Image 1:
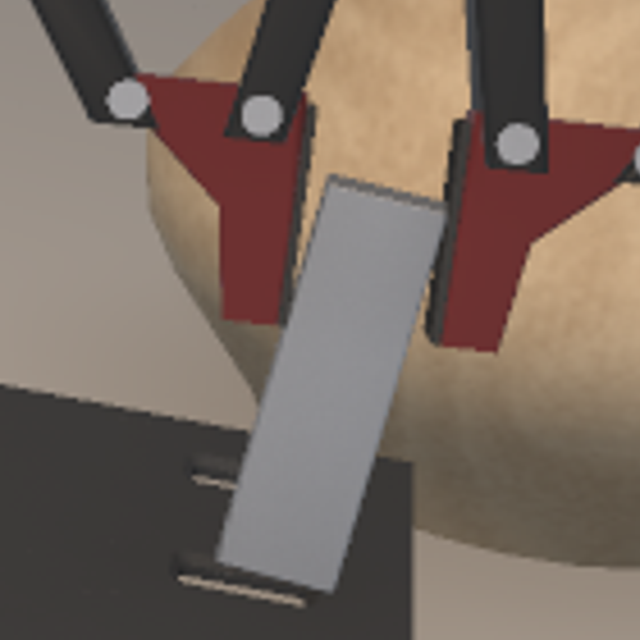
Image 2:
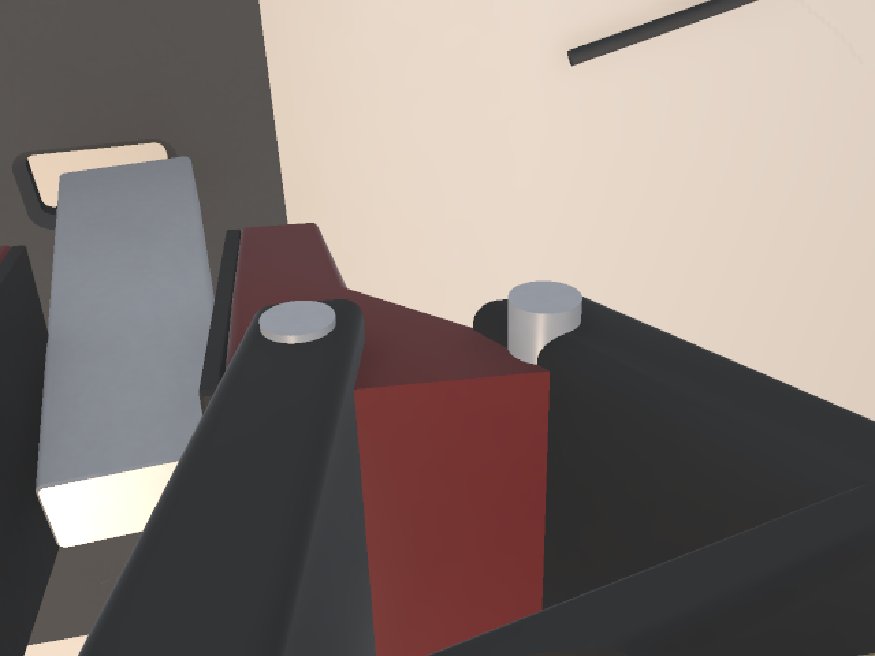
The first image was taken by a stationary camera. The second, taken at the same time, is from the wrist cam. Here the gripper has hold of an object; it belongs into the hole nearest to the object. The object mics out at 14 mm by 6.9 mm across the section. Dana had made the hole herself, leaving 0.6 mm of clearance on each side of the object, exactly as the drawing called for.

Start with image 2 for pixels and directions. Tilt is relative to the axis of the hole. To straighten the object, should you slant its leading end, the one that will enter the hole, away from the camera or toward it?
toward
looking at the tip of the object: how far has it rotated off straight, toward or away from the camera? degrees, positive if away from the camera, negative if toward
+6°
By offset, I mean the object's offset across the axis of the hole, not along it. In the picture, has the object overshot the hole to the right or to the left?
It has overshot to the right.
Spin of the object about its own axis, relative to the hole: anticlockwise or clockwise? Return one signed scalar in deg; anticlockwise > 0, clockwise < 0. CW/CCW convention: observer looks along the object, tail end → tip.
0
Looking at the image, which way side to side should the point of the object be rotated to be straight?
Right
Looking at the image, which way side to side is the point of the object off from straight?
Left
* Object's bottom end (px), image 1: [275, 570]
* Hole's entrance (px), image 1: [244, 578]
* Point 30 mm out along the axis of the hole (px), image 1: [295, 343]
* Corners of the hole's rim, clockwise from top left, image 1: [182, 553], [309, 578], [307, 603], [179, 577]
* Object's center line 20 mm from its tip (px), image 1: [322, 413]
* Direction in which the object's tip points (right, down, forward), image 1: [-0.20, 0.93, 0.31]
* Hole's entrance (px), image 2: [102, 185]
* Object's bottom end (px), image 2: [131, 191]
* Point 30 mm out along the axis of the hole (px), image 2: [83, 371]
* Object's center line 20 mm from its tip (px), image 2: [136, 291]
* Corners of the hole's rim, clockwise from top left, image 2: [21, 162], [164, 147], [177, 206], [42, 221]
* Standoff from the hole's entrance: 2 mm
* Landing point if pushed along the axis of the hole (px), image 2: [132, 182]
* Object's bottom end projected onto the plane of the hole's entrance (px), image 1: [272, 583]
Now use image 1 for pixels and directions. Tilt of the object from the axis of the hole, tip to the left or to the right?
Left
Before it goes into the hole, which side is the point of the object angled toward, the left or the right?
It's angled toward the left.
